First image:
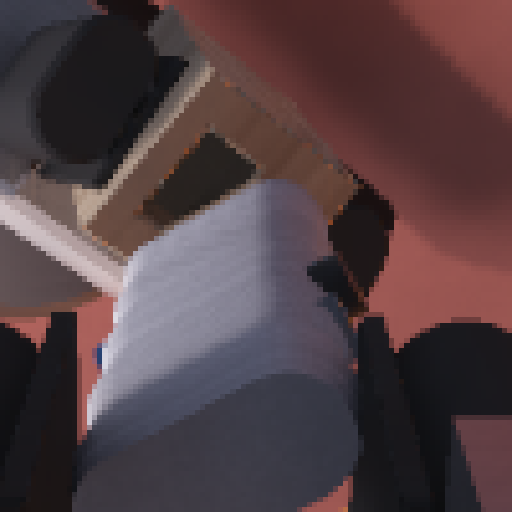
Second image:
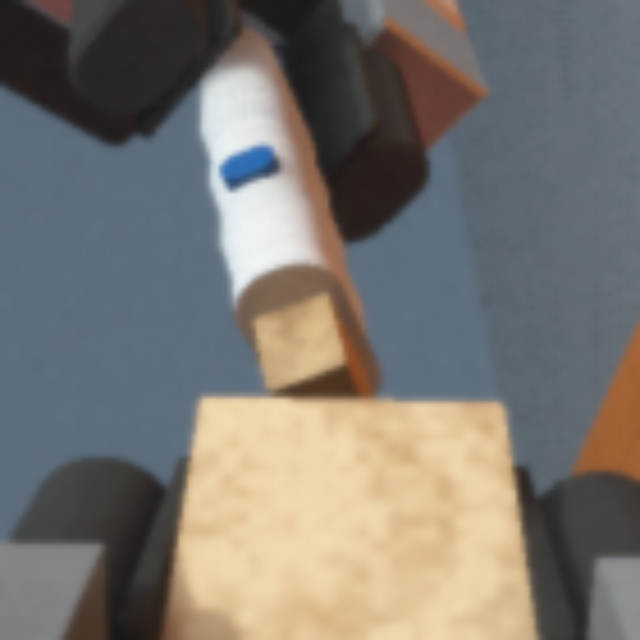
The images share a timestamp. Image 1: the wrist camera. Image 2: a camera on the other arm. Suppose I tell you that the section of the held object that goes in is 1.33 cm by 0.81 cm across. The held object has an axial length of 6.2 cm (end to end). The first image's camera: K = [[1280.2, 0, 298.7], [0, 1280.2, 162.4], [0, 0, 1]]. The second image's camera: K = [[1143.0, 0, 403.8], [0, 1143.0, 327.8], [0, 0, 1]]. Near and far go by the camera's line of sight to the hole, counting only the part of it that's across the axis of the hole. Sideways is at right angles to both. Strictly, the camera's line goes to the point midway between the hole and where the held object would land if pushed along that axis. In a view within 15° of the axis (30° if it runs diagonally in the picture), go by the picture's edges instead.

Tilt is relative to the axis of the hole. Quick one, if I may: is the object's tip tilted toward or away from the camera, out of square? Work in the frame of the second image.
Away
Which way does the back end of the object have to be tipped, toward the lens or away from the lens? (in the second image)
Away from the lens
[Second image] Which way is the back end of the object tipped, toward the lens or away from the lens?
Toward the lens
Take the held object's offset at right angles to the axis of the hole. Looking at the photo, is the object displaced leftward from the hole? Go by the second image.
No
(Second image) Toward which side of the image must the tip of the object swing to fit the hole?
Left
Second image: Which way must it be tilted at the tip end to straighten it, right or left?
left
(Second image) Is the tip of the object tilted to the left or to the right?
The tip is tilted to the right.
